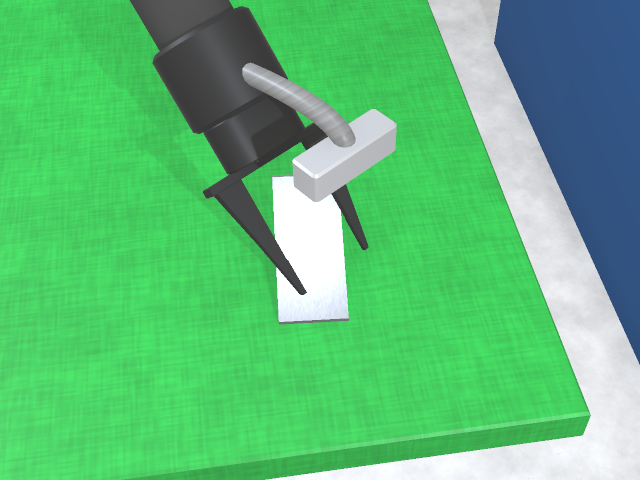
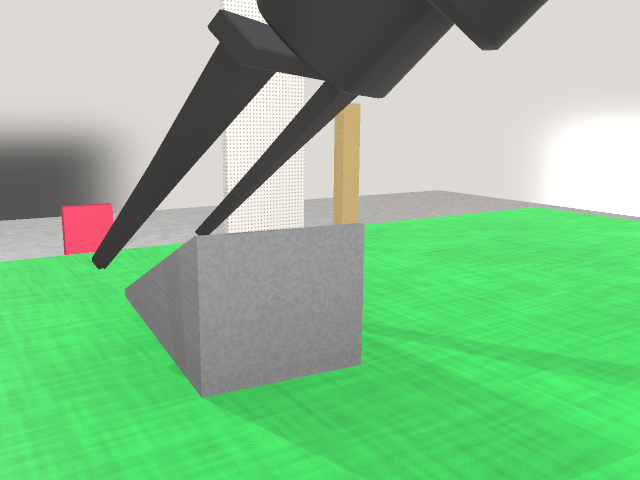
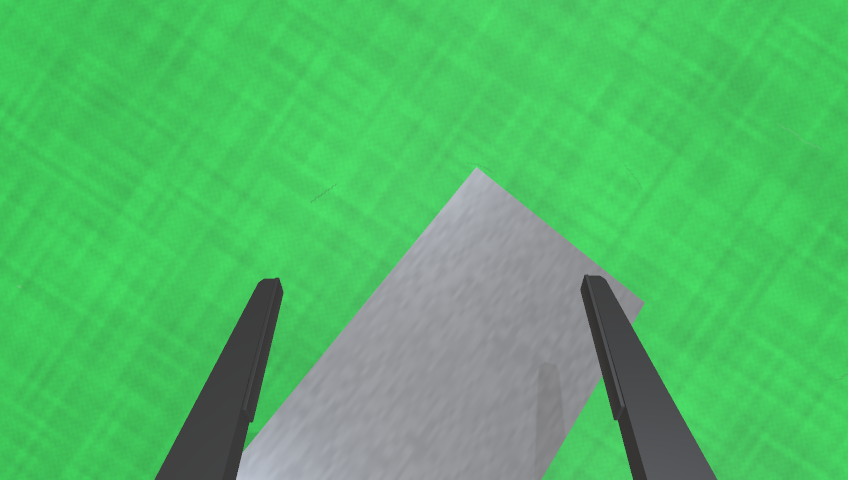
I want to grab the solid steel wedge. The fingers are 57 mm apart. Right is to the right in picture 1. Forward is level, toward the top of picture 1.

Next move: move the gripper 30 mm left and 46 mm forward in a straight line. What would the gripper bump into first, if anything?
The solid steel wedge
